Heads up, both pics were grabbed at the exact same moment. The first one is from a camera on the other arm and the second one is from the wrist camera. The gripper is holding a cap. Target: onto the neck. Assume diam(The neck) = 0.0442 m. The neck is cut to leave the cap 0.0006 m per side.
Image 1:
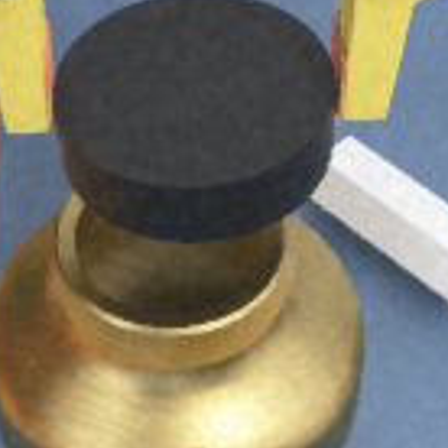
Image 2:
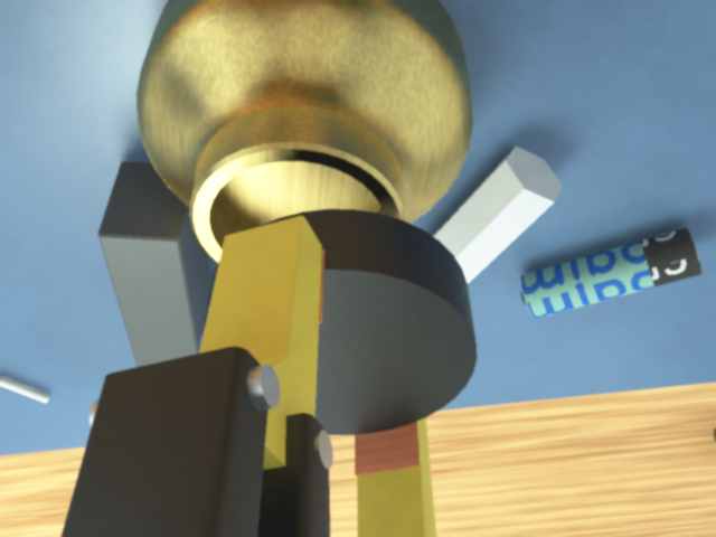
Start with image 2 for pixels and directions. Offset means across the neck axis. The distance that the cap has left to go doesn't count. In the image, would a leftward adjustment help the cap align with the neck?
Yes

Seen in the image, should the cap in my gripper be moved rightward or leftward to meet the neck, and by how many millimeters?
Leftward, 9.1 mm

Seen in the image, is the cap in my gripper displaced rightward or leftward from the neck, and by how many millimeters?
Rightward, 9.1 mm

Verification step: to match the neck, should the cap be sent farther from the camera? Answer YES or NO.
NO

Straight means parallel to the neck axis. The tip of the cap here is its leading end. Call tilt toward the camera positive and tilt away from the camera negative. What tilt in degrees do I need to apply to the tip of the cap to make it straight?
+3.3°

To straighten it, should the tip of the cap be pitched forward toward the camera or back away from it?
The tip should be pitched forward toward the camera.
